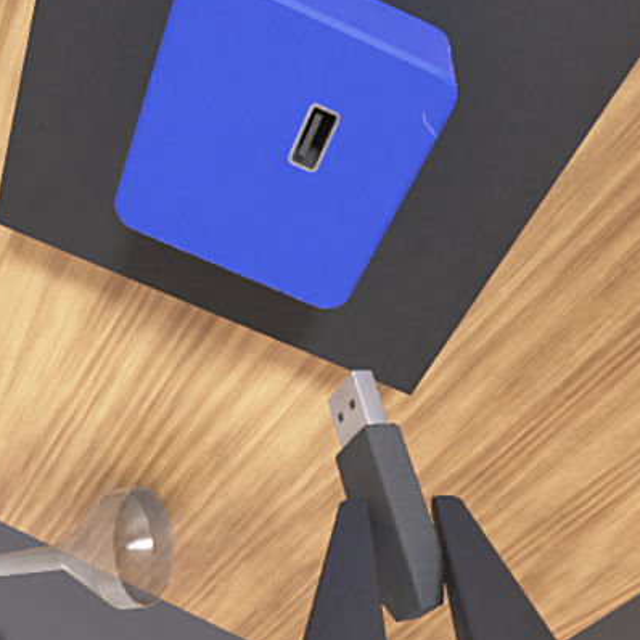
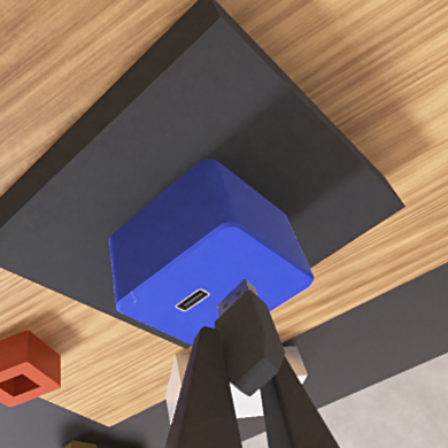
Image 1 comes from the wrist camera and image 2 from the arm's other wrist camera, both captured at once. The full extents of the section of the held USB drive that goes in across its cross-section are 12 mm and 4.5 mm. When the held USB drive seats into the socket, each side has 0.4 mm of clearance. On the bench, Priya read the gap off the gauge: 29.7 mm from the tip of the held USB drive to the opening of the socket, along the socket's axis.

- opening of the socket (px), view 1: (313, 138)
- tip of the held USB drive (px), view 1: (348, 385)
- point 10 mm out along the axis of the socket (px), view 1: (307, 156)
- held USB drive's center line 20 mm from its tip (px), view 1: (377, 479)
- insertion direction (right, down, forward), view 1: [0.14, -0.54, 0.83]
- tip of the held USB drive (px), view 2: (235, 296)
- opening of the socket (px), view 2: (192, 300)
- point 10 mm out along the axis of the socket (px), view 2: (197, 321)
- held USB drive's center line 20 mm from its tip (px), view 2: (243, 327)
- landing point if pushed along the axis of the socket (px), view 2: (213, 225)
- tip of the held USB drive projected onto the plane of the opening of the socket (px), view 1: (358, 305)
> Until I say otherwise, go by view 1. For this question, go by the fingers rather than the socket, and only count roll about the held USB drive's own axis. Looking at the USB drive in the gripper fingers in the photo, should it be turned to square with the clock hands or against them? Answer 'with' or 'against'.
against
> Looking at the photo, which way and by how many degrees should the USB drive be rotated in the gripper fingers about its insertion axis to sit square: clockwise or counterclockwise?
counterclockwise, 23°
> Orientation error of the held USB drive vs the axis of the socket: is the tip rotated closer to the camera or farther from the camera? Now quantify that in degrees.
22 deg closer
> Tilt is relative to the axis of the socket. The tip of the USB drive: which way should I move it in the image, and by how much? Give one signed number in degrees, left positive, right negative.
-24°
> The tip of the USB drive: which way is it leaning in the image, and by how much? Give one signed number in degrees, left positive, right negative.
24°
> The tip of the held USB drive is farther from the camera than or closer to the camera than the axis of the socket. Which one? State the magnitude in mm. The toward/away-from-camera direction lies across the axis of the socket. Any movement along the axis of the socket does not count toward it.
38 mm farther
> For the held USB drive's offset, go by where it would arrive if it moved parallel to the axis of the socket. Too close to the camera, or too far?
Too far.
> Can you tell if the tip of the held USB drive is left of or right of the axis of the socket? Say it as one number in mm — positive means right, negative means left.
16
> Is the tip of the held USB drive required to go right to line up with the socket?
no
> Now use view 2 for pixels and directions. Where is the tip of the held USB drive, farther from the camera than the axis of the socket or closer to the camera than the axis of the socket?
closer
